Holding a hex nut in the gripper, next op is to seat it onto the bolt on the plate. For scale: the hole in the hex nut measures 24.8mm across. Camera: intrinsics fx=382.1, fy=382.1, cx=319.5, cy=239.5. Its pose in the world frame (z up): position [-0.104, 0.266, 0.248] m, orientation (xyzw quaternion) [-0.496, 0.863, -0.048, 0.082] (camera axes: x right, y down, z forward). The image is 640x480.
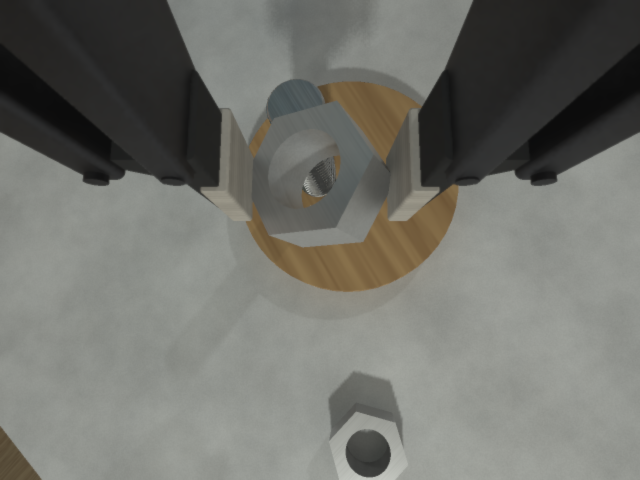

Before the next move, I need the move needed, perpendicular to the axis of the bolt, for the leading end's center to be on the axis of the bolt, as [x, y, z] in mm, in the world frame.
[41.2, -5.9, 0.0]

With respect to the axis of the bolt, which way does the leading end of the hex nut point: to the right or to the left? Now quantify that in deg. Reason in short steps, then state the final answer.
Leading end at (332, 189)
20 mm back along its center line: (303, 168)
If it were straight, that would be at (328, 169)
The difference has a component of 24.4 px to the left
At about 3.41 px/mm, that's 24.4 / 3.41 = 7.2 mm
Its back end leans asin(7.2 / 20) = 21° that way, so its leading end points to the right
So: Right, 21°

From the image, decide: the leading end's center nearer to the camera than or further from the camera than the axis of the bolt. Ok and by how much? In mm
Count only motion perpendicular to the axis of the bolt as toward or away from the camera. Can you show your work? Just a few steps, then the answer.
Leading end at (332, 189), bolt at (294, 104)
Gap along the axis ≈ 11.9 mm
Pushed straight on, it lands at (334, 199)
Its miss has a component of 101.6 px nearer to the camera
Scale that way ≈ 2.46 px/mm
Offset = 101.6 / 2.46 = 41.3 mm
So: Nearer, 41.3 mm

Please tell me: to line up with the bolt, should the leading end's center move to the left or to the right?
Left

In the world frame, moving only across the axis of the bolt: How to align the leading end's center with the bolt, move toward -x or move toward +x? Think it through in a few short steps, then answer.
Move to the right ≈ -5.1 mm, along [-0.26, -0.97, 0.00]
Move further from the camera ≈ 41.3 mm, along [0.97, -0.26, 0.00]
x: -5.1 × -0.26 + 41.3 × 0.97 = 41.4 mm
So: +x

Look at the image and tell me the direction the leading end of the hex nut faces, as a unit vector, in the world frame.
[-0.24, -0.31, -0.92]

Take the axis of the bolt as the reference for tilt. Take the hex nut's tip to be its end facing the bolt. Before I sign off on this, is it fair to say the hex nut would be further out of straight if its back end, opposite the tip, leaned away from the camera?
Yes

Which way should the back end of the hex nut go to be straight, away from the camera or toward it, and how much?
Toward the camera, 9 degrees.

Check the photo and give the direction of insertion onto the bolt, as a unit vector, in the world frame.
[0.00, 0.00, -1.00]
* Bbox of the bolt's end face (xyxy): [267, 79, 322, 130]
